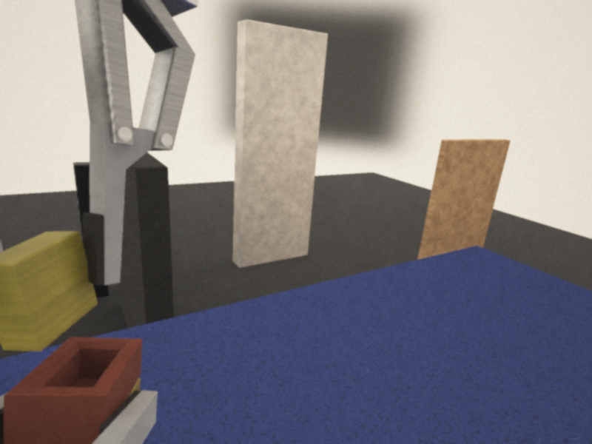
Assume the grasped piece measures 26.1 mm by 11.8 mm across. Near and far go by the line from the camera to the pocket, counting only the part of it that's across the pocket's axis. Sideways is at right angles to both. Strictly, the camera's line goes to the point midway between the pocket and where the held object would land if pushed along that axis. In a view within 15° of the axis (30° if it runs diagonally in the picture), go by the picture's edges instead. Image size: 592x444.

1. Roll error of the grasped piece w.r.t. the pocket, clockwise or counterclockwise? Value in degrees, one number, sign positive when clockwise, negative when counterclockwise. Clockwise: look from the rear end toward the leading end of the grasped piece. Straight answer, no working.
15
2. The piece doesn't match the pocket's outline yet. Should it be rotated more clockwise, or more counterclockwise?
It should be rotated more counterclockwise.
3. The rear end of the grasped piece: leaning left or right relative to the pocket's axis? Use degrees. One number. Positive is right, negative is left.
-13
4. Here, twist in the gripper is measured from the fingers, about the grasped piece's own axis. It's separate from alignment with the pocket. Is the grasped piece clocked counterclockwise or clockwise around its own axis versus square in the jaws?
Counterclockwise
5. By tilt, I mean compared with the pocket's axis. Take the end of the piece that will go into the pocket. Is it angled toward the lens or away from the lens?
Away from the lens
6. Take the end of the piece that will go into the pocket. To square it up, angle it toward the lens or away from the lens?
Toward the lens
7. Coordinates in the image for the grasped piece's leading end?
(55, 326)
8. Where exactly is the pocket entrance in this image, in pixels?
(85, 361)
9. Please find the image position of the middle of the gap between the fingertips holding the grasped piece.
(40, 290)
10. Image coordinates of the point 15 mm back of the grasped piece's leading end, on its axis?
(42, 282)
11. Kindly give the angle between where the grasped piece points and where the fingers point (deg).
14
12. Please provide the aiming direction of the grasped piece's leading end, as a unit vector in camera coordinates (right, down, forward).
[0.06, 0.95, 0.32]
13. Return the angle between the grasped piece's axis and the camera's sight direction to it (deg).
64
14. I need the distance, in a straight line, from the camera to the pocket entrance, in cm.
14.7 cm
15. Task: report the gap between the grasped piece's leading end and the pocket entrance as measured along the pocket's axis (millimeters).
12.0
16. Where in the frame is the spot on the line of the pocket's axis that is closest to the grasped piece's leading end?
(86, 325)
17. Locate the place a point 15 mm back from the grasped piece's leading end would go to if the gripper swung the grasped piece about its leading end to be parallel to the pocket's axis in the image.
(56, 279)
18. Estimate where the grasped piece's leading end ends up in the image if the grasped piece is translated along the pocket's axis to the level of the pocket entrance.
(54, 362)
